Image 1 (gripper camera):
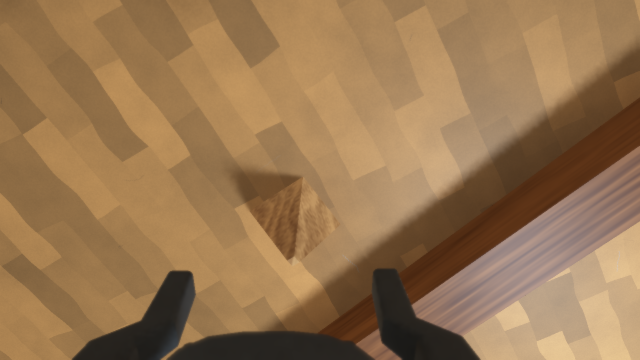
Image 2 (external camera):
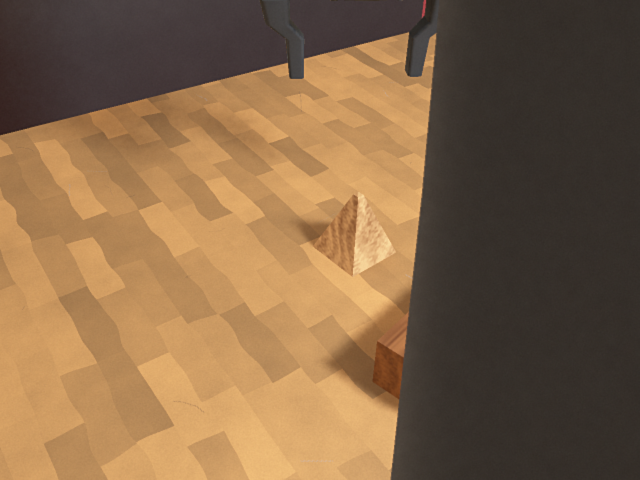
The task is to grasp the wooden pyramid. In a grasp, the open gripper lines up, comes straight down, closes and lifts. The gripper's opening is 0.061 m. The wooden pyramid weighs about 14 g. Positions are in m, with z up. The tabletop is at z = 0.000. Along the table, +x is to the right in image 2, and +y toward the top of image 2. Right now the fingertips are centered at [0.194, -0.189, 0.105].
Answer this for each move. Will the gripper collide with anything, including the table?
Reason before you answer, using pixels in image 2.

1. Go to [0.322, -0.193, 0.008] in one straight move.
Path of the gripper's tip: [355, 73] to [535, 213]
Height above the table: 0.105 m to 0.008 m
After 0.124 m, a finger hits the bar at [550, 188].
Answer: Yes.
